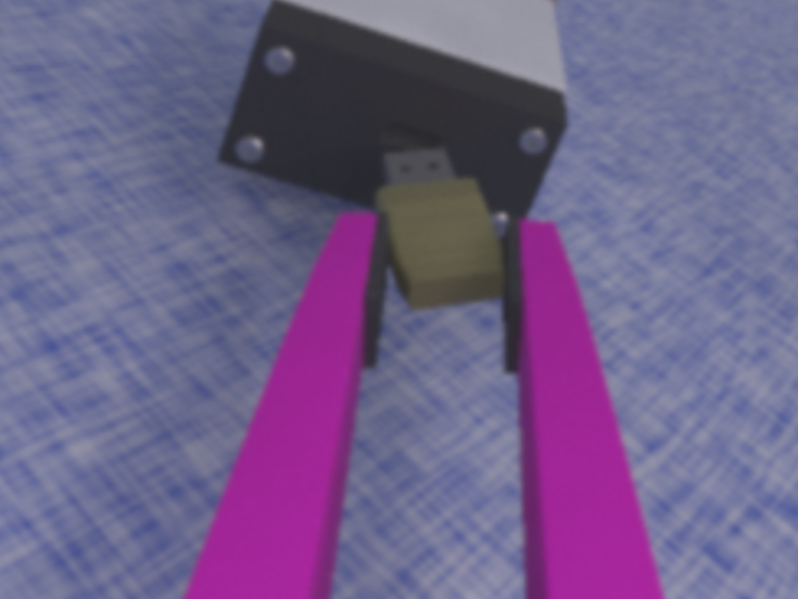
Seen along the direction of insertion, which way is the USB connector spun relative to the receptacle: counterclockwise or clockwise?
It's spun counterclockwise.
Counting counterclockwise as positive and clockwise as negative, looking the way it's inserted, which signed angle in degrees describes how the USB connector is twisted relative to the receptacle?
17°
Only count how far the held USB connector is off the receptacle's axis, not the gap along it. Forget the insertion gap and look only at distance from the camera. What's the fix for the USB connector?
Move it toward the camera.
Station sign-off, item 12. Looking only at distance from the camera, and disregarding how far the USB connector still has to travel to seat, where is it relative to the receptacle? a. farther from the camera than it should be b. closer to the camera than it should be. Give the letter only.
a
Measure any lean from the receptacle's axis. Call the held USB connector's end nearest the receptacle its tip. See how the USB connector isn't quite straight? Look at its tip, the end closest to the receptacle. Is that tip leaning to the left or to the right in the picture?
Left
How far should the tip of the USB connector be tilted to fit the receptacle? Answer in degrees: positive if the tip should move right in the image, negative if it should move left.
+15°
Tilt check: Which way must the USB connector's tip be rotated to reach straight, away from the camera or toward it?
The tip must be rotated 3° away from the camera.
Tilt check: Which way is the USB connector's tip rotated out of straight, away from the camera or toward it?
The tip is rotated 3° toward the camera.
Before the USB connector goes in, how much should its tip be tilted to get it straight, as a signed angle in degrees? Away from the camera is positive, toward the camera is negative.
+3°
